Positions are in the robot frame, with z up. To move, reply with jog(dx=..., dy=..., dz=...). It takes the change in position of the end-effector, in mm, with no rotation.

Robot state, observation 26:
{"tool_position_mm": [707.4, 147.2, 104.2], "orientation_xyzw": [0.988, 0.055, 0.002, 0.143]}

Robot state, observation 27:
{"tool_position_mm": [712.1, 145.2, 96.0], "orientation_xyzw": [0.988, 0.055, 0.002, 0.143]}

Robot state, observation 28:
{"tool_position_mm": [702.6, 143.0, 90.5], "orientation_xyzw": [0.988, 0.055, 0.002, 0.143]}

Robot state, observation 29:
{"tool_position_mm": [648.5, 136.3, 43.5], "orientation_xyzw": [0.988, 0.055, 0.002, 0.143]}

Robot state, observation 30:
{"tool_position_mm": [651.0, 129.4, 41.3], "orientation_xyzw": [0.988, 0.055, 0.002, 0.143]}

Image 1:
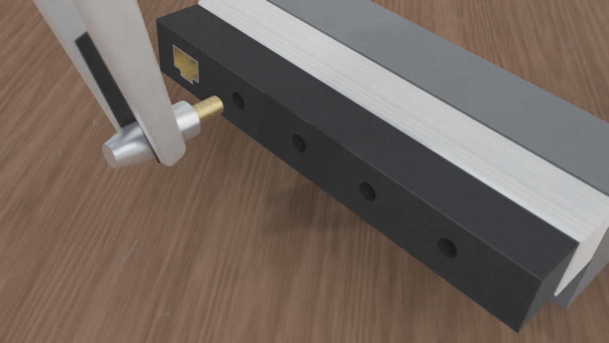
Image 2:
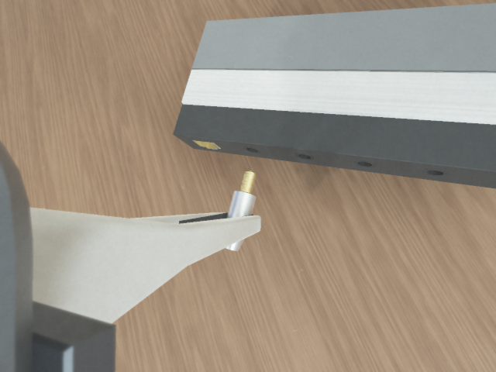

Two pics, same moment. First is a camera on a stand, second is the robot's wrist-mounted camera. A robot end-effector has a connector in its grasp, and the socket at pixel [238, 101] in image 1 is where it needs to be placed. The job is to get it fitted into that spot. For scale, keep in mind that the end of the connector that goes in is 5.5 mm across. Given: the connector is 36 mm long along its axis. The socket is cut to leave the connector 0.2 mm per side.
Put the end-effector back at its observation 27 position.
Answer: jog(dx=61.1, dy=15.8, dz=54.7)
